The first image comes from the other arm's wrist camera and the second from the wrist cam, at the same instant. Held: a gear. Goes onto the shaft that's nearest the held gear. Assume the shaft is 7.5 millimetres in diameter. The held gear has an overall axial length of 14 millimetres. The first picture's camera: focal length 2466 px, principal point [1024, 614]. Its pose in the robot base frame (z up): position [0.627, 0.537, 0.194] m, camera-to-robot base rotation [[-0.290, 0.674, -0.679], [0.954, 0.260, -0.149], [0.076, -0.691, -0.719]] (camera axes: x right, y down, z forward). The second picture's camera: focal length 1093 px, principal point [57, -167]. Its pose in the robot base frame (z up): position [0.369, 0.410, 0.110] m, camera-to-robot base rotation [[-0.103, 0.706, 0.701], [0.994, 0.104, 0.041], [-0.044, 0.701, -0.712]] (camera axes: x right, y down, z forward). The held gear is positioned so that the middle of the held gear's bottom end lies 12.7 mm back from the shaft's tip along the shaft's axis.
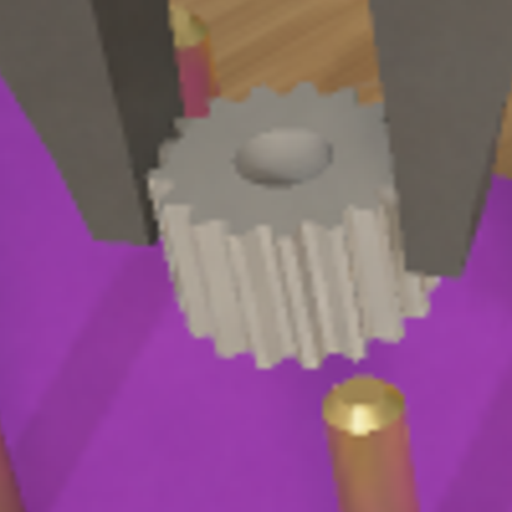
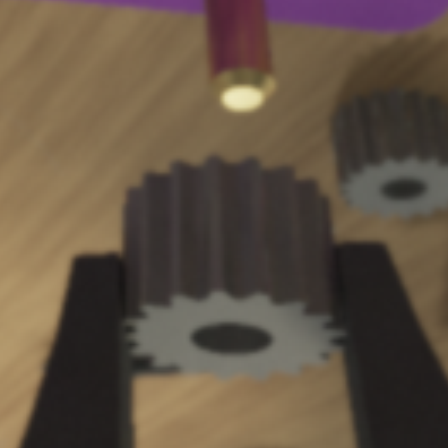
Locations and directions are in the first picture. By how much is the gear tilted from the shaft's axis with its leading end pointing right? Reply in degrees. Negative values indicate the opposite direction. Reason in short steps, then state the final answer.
Leading end at [309, 287]
10 mm back along its center line: [291, 195]
If it were straight, that would be at [294, 195]
The difference has a component of 2.7 px left
At about 12.16 px/mm, that's 2.7 / 12.16 = 0.2 mm
Its back end leans asin(0.2 / 10) = 1° that way, so its leading end points right
Answer: 1
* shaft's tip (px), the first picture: [361, 391]
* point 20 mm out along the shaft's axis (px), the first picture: [334, 216]
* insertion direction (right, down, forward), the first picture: [-0.08, 0.69, 0.72]
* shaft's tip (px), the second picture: [242, 98]
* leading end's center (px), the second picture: [225, 206]
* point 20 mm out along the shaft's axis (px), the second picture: [257, 269]
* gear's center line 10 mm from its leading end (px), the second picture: [229, 299]
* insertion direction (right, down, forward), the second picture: [0.04, -0.70, 0.71]
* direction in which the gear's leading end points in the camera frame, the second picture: [0.07, -0.70, 0.71]
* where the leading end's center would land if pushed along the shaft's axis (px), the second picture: [218, 104]
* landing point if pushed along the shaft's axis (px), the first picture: [327, 396]
